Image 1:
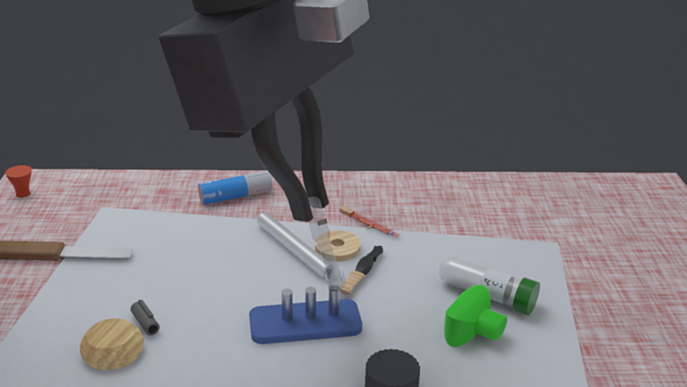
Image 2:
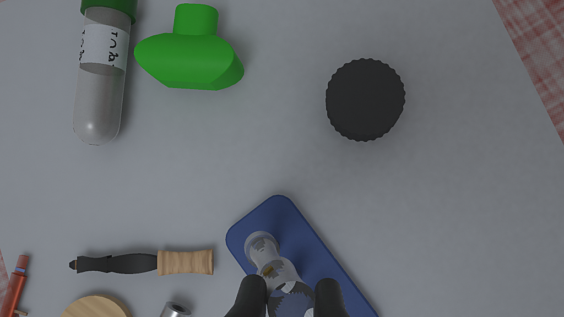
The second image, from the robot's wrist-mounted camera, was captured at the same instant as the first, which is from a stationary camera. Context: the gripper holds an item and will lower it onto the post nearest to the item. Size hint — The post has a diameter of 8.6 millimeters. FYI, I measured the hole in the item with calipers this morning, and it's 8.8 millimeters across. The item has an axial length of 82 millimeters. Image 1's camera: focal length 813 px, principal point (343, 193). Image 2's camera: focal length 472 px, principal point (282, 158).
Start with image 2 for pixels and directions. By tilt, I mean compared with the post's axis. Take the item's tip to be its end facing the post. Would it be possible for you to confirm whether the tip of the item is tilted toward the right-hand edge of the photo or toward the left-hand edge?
It is tilted toward the left-hand edge.
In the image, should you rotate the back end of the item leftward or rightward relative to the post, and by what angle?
Leftward, 15°
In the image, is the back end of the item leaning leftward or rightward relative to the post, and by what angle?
Rightward, 15°
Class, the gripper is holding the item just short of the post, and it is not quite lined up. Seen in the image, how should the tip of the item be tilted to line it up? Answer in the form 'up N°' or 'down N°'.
down 7°
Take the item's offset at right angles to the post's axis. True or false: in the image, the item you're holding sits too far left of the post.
True
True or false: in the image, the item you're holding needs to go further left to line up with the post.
False
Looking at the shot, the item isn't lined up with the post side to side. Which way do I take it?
Right
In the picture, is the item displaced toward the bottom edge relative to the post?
No
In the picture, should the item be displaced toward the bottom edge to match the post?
Yes
